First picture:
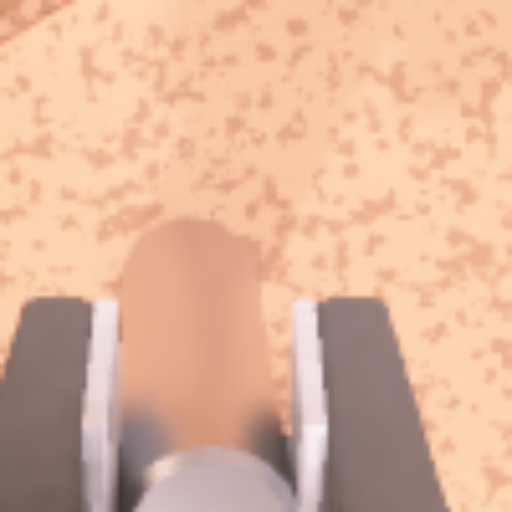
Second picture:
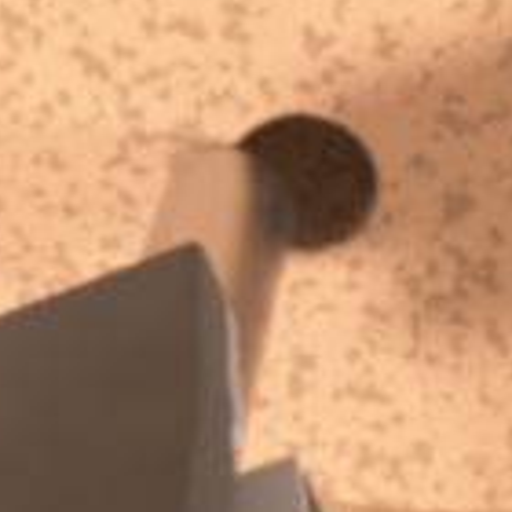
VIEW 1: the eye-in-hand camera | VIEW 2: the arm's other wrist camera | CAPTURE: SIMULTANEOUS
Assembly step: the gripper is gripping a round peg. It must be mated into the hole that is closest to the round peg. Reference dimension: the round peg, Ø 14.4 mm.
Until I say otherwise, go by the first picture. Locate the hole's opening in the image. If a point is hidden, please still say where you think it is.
(186, 346)
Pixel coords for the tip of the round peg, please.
(188, 279)
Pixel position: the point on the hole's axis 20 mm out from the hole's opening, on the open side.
(184, 416)
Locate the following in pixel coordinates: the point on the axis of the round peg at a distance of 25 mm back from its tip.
(195, 360)
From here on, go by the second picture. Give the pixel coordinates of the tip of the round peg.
(228, 207)
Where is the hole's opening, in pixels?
(300, 185)
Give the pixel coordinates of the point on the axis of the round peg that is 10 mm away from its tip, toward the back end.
(215, 252)
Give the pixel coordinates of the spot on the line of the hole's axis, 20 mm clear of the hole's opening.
(283, 282)
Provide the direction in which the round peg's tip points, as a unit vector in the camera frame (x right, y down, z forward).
[0.17, -0.57, 0.81]
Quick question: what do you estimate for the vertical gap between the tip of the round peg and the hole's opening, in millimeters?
0.6
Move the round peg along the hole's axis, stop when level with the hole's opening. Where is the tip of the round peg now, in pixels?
(229, 204)
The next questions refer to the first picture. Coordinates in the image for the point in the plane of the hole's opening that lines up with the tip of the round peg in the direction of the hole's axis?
(188, 277)
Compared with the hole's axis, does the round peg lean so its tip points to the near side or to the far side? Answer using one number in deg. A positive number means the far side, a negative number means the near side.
0
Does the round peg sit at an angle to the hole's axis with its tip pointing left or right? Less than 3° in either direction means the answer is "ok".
ok
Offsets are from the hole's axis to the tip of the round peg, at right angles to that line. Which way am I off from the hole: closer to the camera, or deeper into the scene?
Closer to the camera.
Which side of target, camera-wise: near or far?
Near.
